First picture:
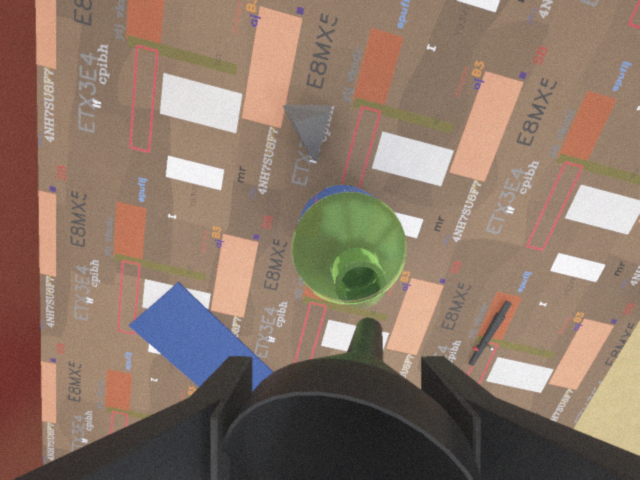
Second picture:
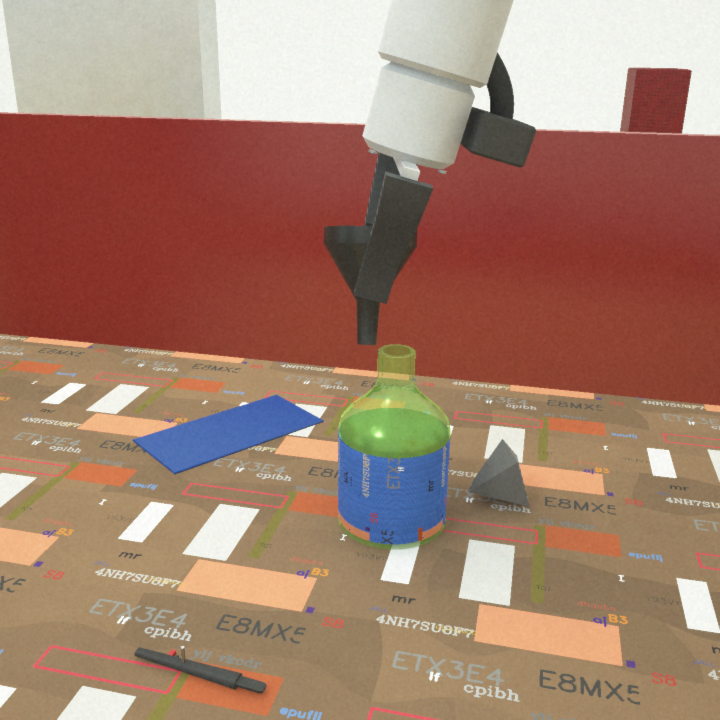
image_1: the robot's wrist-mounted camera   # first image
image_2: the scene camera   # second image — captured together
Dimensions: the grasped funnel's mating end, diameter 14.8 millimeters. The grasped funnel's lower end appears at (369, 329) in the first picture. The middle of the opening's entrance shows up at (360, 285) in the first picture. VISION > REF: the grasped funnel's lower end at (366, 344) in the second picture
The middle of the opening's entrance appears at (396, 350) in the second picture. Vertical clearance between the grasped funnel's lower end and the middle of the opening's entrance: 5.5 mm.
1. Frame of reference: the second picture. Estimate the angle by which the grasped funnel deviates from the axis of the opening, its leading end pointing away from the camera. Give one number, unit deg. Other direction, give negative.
-15
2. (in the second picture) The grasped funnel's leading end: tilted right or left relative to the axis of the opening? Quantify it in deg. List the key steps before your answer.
Leading end at (366, 344)
50 mm back along its center line: (369, 263)
If it were straight, that would be at (368, 265)
The difference has a component of 1.2 px right
At about 1.65 px/mm, that's 1.2 / 1.65 = 0.7 mm
Its rear end leans asin(0.7 / 50) = 1° that way, so its leading end points left
=> 1° left
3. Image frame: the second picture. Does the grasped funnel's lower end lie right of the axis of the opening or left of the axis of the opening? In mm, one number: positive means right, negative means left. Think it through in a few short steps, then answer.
Leading end at (366, 344), opening at (396, 350)
Gap along the axis ≈ 5.5 mm
Pushed straight in, it lands at (366, 352)
Its miss has a component of 30.0 px left
Scale that way ≈ 1.6 px/mm
Offset = 30.0 / 1.6 = 18.8 mm
=> -18.8
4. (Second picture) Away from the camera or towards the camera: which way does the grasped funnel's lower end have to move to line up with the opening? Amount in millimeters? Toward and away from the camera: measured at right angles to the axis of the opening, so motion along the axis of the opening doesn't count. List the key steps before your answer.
The second picture: leading end at (366, 344), opening at (396, 350)
The first picture: leading end at (369, 329), opening at (360, 285)
Let g be the gap along the axis, d the offset away from the second picture's camera, and s the offset to the right in the second picture
s ≈ -18.8 mm
In the second picture it looks 3.5 mm out along the axis: 0.94 g + 0.35 d + 0.01 s = 3.5
In the first picture it looks -2.9 mm across the axis (right is positive): -0.93 d + 0.38 s = -2.9
Solving: g = 5.6 mm, d = -4.6 mm
=> 4.6 mm away
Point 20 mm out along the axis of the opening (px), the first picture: (368, 307)
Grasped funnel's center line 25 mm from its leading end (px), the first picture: (363, 366)
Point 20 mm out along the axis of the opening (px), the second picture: (397, 320)
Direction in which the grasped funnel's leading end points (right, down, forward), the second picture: [-0.03, 0.99, 0.12]
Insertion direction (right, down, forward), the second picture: [-0.01, 0.93, 0.36]
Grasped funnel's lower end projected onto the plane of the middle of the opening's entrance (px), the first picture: (367, 322)
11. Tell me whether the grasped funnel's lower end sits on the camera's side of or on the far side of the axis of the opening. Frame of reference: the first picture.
Far side
